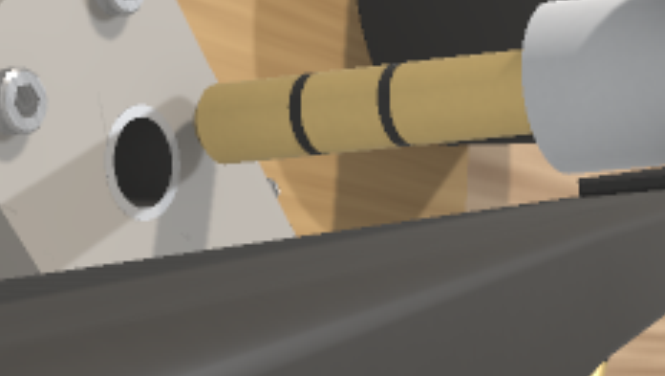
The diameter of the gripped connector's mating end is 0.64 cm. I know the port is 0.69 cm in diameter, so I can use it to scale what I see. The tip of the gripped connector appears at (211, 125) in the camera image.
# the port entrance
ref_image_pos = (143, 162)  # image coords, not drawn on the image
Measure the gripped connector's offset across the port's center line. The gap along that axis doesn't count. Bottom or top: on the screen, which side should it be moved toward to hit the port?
bottom
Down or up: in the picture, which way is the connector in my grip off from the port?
up
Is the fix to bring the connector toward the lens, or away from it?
Toward the lens, 7 mm.
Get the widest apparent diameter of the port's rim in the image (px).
92
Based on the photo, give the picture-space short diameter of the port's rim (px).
59
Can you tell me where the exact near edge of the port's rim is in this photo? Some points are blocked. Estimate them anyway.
(113, 164)
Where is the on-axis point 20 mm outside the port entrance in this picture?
(380, 156)
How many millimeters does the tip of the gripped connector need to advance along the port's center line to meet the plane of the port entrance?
1 mm
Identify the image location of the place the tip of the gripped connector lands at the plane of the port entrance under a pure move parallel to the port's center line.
(196, 125)
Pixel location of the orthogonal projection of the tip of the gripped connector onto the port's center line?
(158, 162)
